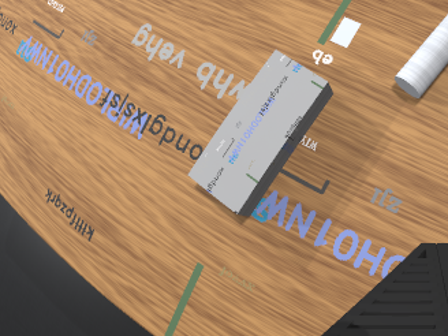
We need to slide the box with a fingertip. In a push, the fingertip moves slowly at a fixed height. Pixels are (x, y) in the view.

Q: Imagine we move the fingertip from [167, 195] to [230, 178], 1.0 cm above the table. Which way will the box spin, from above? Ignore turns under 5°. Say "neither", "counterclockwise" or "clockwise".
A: counterclockwise
